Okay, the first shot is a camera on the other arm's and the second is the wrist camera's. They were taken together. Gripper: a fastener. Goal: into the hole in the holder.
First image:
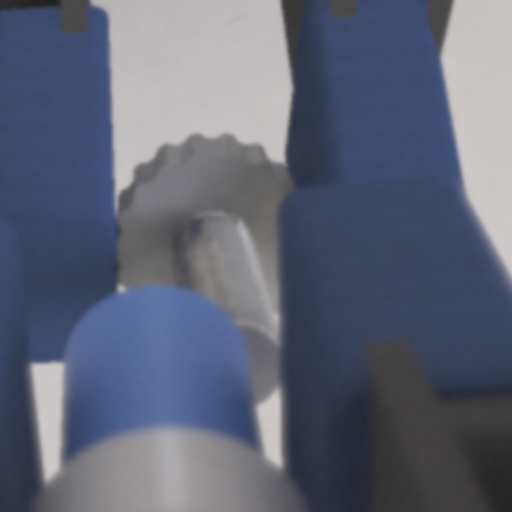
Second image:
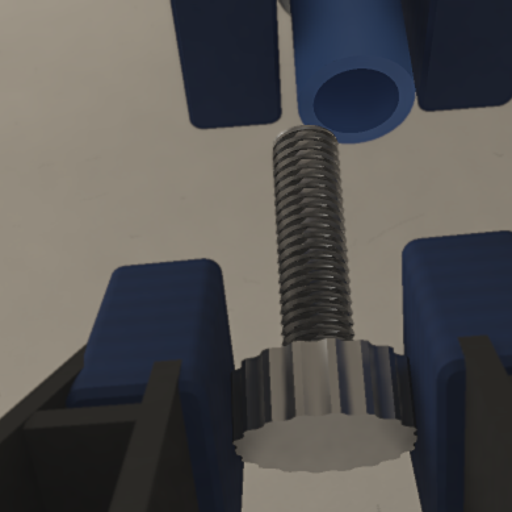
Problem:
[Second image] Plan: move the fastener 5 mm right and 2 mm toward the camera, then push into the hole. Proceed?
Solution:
No. Swing the fastener's back end 7° toward the camera, pivoting on its tip. Then make that move, and guide it straight in.
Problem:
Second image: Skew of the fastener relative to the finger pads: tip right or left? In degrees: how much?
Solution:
0°
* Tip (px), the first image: [236, 367]
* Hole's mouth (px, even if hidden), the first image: [154, 366]
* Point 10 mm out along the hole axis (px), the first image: [149, 286]
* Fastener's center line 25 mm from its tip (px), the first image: [210, 237]
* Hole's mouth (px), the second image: [356, 102]
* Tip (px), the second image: [304, 144]
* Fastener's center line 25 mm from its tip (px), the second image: [322, 409]
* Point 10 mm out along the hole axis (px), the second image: [366, 190]
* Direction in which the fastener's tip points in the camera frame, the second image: [-0.02, -0.92, 0.38]
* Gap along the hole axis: 3 mm
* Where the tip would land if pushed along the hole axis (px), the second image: [302, 122]
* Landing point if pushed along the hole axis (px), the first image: [239, 390]
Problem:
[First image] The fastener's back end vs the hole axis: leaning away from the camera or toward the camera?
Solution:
Away
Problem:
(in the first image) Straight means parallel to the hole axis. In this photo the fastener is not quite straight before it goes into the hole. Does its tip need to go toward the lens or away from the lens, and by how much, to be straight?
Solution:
Away from the lens, 7°
